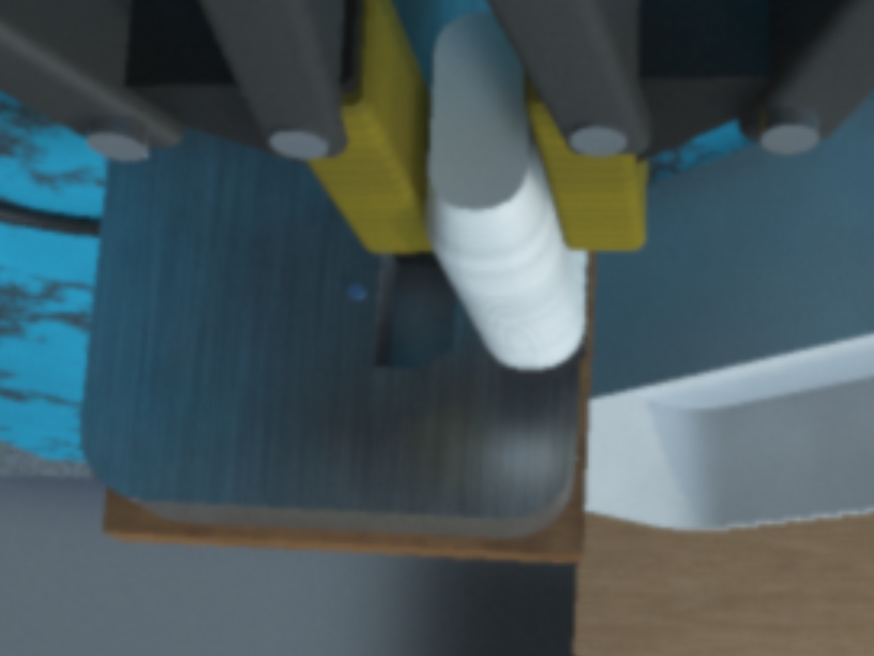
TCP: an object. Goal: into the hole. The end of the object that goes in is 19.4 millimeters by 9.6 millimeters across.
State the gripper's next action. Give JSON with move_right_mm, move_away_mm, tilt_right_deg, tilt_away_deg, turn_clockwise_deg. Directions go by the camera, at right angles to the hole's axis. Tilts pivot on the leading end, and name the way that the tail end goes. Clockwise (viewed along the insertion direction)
{"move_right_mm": -17.3, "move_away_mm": 5.2, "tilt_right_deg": 7, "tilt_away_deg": -2, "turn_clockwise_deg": 1}
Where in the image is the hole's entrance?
(417, 296)
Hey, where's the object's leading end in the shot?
(551, 308)
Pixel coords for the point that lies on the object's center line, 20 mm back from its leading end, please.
(528, 245)
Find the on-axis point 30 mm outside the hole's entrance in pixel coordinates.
(387, 196)
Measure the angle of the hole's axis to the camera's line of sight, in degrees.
21
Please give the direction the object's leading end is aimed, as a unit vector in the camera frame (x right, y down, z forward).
[0.06, 0.15, 0.99]
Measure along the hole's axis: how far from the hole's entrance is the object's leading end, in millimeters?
3.4 mm
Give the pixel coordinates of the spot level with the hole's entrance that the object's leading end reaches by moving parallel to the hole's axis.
(551, 317)
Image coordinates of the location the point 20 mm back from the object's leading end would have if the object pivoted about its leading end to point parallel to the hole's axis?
(551, 247)
